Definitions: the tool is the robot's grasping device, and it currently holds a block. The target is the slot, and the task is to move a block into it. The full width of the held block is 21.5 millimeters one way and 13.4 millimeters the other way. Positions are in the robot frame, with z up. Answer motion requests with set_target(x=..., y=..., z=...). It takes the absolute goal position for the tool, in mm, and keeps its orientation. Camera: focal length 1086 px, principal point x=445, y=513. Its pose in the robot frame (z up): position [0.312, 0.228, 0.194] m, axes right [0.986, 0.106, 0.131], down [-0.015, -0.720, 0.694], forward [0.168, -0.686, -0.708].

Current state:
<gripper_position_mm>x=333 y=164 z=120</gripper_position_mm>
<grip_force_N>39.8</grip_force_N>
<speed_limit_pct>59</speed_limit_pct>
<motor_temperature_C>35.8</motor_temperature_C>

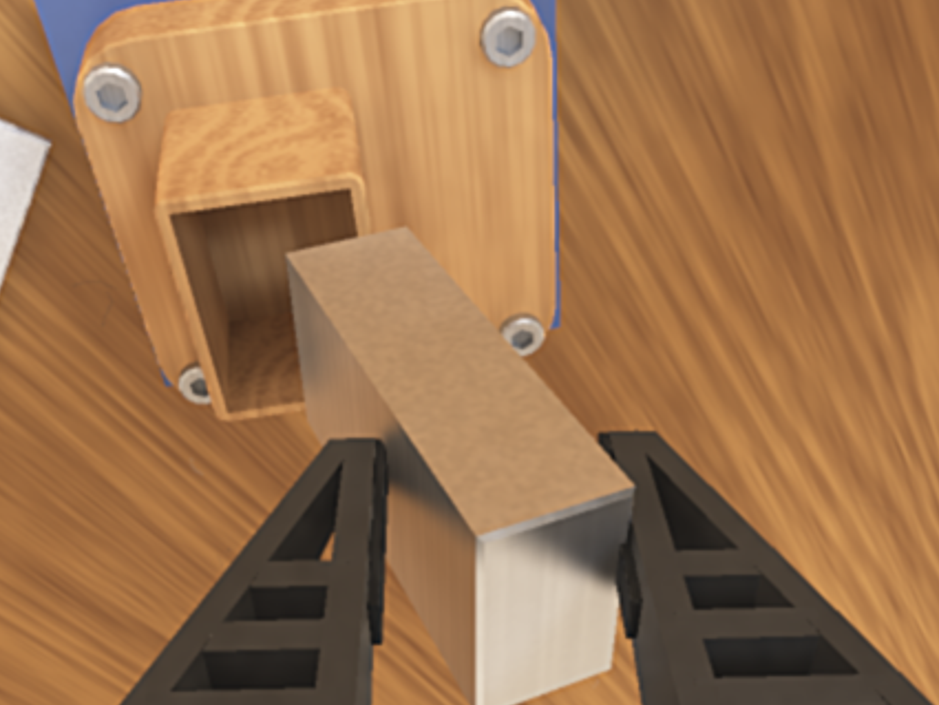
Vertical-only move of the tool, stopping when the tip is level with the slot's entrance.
set_target(x=333, y=164, z=114)

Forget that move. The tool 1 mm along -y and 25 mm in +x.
set_target(x=358, y=163, z=120)
